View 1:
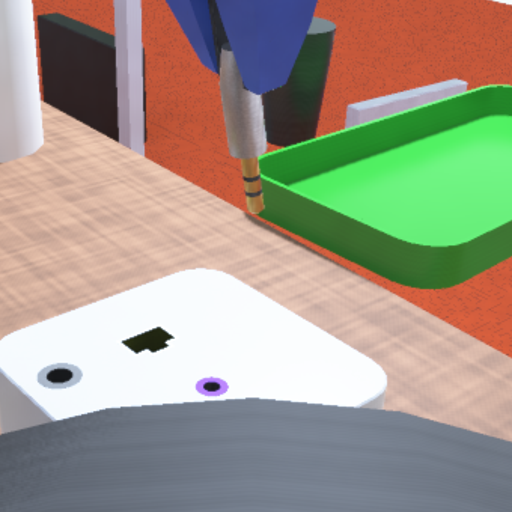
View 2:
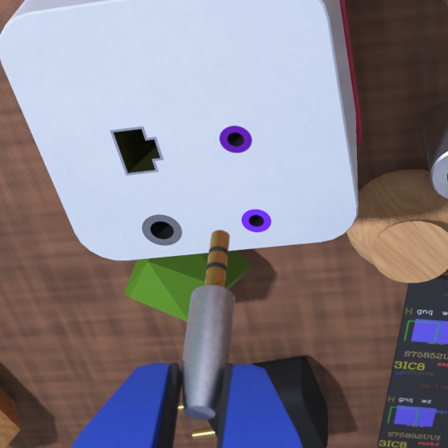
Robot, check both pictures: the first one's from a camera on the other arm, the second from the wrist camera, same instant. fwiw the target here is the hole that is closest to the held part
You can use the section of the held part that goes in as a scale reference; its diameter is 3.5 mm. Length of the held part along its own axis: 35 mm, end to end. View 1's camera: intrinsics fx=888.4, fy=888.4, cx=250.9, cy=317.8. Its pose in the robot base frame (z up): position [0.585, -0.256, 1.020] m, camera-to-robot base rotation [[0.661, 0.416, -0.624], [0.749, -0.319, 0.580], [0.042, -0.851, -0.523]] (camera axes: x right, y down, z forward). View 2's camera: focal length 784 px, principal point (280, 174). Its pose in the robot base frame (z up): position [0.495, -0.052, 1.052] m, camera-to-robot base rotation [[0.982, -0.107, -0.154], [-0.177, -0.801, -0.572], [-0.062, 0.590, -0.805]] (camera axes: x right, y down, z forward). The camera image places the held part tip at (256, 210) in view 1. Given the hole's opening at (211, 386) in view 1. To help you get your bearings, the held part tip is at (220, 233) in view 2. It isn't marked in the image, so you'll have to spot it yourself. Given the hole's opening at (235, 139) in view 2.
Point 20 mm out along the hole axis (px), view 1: (213, 312)
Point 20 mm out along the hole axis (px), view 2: (225, 190)
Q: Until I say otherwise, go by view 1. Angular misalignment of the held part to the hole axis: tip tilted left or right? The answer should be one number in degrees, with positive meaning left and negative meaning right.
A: -8.9
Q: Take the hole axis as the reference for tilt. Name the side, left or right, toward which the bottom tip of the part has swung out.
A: right
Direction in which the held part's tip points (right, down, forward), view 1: [0.11, 0.78, 0.62]
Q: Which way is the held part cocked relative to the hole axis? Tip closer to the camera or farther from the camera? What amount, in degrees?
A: Farther, 6.8°
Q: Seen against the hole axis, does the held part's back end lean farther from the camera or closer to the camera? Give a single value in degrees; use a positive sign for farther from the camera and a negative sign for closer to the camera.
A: -6.8
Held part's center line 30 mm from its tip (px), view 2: (203, 382)
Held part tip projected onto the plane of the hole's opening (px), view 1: (247, 382)
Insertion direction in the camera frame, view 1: [-0.04, 0.85, 0.52]
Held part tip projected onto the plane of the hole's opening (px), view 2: (244, 110)
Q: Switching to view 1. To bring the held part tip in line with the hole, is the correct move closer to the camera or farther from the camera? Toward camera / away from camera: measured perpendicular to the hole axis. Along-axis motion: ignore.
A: Closer
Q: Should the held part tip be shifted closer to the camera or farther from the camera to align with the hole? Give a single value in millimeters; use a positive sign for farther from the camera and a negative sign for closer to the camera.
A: -2
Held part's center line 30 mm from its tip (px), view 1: (238, 72)
